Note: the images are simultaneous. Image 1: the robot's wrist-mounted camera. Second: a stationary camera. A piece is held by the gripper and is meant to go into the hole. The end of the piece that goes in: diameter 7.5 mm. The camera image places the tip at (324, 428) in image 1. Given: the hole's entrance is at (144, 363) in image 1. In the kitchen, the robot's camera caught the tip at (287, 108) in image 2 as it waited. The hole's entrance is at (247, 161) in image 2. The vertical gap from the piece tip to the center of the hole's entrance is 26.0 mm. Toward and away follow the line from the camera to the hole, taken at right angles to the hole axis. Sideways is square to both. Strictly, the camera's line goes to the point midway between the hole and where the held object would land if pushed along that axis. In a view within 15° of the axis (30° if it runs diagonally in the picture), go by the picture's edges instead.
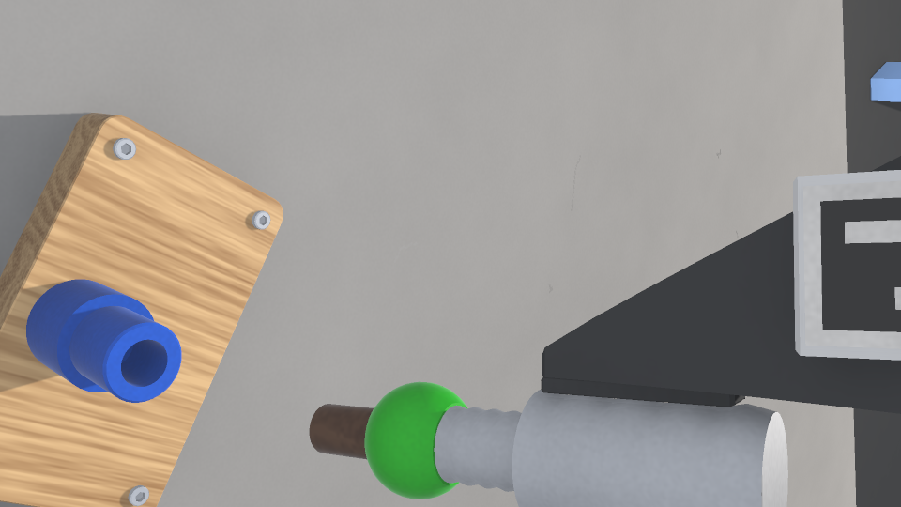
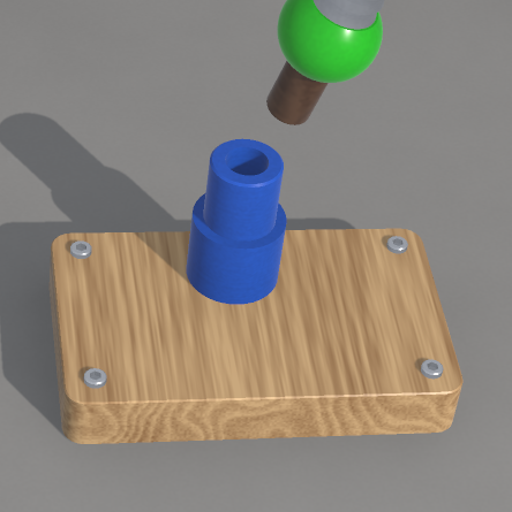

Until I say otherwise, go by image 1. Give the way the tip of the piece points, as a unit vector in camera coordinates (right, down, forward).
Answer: [-0.85, 0.02, 0.53]
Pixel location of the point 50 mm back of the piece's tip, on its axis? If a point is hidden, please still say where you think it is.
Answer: (638, 466)
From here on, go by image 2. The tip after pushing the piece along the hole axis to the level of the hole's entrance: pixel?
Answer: (269, 227)
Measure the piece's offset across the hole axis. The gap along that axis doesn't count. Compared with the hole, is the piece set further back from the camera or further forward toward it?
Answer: Further forward
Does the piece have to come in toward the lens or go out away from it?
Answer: out
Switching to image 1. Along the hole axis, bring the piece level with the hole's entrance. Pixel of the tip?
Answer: (234, 382)
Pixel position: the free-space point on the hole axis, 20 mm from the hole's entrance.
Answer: (208, 398)
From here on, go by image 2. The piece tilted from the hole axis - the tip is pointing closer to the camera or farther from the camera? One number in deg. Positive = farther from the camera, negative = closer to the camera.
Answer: +3.8
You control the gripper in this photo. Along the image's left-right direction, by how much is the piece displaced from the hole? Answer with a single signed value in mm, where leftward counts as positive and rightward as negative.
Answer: -6 mm
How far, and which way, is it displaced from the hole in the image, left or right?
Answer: 6 mm right
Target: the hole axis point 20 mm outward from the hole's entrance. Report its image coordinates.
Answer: (259, 71)
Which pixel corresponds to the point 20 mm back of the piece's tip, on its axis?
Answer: (335, 21)
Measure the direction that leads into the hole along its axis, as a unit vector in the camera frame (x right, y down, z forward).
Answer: [-0.11, 0.71, 0.70]
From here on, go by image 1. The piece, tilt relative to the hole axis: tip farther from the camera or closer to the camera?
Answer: closer
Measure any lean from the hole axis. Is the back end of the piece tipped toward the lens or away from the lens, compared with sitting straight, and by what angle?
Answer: Away from the lens, 5.2°
